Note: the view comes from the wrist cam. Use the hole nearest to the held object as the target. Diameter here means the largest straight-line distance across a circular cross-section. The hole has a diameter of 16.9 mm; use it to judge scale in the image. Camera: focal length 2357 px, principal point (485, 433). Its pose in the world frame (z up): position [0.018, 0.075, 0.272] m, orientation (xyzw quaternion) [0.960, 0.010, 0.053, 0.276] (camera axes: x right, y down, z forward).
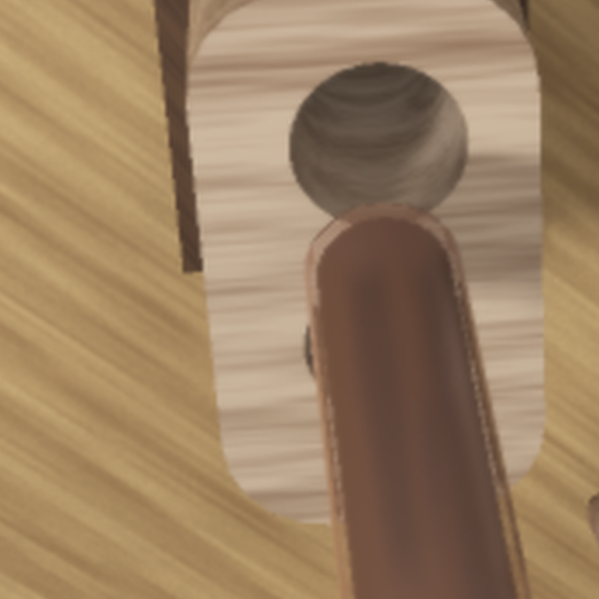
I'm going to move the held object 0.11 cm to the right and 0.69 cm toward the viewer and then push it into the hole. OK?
No. Tilt the held object's tail end 5° toward the viewer, pivoting on its leading end. Then make that move, and guide it straight in.

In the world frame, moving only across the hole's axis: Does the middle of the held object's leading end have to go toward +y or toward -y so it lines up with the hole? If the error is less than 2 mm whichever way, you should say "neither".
+y

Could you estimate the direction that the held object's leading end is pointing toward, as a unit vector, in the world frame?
[-0.03, 0.09, -1.00]

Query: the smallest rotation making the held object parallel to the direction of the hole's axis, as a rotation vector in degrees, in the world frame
[-5, -2, 0]

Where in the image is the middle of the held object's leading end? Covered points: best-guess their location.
(382, 264)

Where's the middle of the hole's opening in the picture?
(379, 146)

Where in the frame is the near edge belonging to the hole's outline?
(368, 63)

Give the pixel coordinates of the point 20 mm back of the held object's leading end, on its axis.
(402, 393)

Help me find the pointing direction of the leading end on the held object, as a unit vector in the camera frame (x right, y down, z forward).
[-0.12, -0.60, 0.79]

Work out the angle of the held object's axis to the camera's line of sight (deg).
34

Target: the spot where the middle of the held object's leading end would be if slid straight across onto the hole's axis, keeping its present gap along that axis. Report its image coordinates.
(385, 195)

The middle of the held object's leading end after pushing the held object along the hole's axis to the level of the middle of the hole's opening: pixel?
(375, 213)

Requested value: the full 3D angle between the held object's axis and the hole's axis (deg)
5
